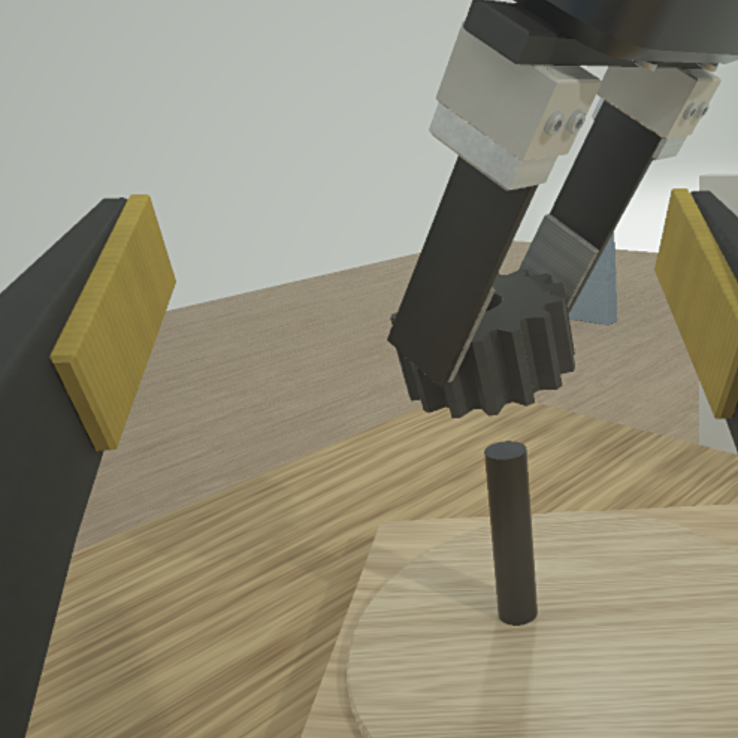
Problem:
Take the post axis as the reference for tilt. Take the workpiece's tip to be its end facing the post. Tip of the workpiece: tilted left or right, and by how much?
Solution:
Right by 7°
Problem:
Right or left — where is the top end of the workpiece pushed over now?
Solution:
It is pushed over to the left.
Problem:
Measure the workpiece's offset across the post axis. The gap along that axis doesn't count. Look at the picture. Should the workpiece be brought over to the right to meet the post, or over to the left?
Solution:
right
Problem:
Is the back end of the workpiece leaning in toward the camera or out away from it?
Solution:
toward
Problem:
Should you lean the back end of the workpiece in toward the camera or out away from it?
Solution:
away
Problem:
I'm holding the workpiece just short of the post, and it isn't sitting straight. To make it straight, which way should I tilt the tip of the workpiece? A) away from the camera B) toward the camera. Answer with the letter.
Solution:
B
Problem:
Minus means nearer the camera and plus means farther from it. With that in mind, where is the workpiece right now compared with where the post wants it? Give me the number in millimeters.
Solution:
+3.9 mm
